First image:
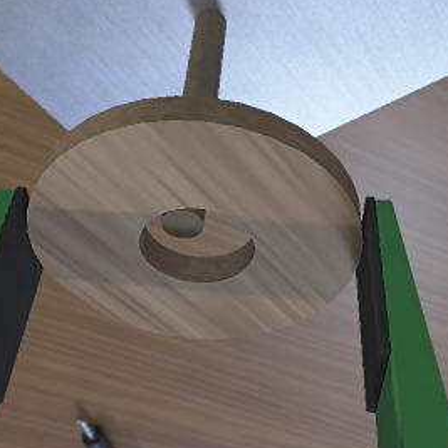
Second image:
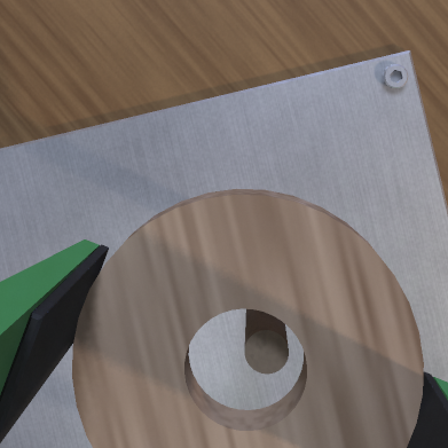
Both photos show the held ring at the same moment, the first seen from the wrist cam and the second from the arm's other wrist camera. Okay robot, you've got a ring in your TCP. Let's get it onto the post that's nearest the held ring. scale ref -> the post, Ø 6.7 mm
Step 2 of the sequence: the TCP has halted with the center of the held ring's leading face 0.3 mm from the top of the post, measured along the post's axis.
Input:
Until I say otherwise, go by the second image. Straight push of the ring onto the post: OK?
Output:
Yes. It's lined up and straight, so slide it straight on.
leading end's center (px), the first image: [200, 221]
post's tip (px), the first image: [182, 224]
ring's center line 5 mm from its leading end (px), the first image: [197, 246]
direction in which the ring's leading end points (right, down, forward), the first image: [0.01, -0.72, 0.69]
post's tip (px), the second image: [266, 352]
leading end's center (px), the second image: [246, 352]
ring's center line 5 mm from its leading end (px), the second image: [245, 369]
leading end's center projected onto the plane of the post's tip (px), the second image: [246, 352]
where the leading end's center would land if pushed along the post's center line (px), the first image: [200, 220]
